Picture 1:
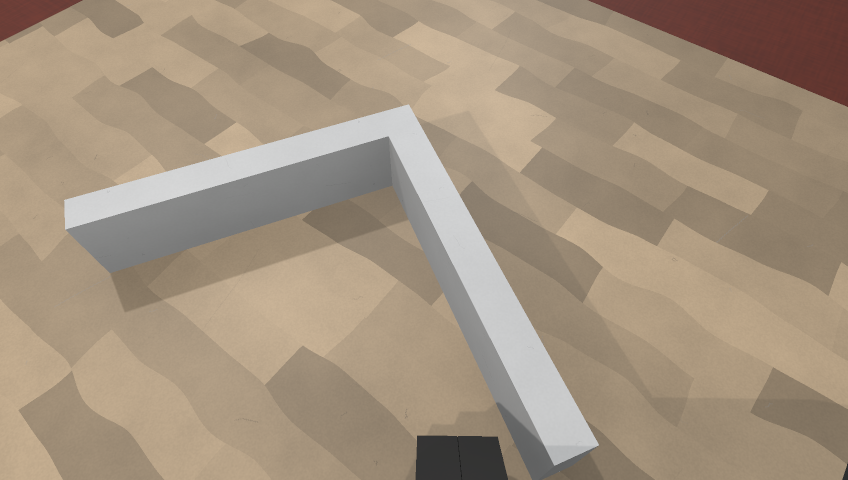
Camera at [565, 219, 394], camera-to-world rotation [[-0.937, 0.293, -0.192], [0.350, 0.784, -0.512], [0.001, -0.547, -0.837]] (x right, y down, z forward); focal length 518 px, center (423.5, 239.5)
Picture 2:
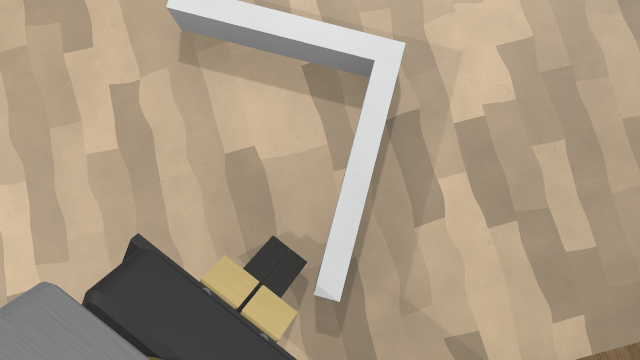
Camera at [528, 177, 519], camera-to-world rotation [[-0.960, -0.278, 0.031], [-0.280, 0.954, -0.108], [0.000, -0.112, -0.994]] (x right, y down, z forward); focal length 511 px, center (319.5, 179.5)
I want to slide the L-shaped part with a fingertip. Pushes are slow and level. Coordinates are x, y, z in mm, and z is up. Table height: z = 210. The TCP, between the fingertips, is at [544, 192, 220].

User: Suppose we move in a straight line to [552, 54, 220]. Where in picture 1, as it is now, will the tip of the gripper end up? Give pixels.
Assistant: [321, 156]

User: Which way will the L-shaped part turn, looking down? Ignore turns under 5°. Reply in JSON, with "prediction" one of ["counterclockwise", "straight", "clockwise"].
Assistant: {"prediction": "straight"}

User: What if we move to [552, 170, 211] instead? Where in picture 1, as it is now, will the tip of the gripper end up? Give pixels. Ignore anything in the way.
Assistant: [408, 406]

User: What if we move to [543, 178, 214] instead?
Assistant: [442, 415]

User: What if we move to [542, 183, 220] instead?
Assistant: [450, 425]
